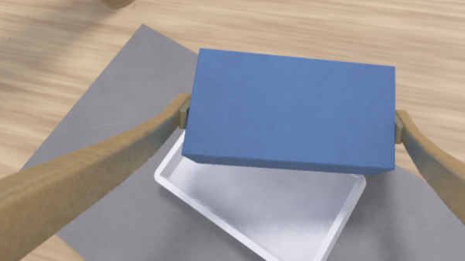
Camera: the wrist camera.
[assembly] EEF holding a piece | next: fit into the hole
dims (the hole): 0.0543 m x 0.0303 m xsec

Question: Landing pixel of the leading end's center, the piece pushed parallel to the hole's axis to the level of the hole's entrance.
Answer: (296, 131)

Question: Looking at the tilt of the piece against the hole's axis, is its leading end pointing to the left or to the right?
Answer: Left

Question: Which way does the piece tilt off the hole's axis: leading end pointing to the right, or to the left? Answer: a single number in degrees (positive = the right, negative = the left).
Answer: -15.3

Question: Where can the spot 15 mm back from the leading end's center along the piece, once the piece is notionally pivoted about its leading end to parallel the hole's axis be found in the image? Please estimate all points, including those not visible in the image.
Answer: (278, 108)

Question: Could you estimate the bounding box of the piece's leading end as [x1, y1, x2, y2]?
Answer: [197, 74, 374, 175]

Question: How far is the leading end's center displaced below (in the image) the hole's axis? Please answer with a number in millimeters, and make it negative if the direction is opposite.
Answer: -13.1

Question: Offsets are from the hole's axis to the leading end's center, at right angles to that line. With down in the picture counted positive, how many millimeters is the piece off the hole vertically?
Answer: -13.1 mm

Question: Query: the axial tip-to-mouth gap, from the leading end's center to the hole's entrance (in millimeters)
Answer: 8.1

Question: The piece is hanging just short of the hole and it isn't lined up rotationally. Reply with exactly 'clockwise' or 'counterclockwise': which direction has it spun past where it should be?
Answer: counterclockwise

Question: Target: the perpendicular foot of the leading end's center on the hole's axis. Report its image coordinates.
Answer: (247, 170)

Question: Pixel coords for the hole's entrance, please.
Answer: (255, 175)

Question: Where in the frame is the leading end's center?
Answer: (290, 124)

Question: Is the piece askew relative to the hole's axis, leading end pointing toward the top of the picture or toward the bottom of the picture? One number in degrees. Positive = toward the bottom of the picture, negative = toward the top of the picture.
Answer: -7.0

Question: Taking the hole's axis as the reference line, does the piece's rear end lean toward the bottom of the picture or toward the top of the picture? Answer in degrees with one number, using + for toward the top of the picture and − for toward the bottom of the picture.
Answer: -7.0
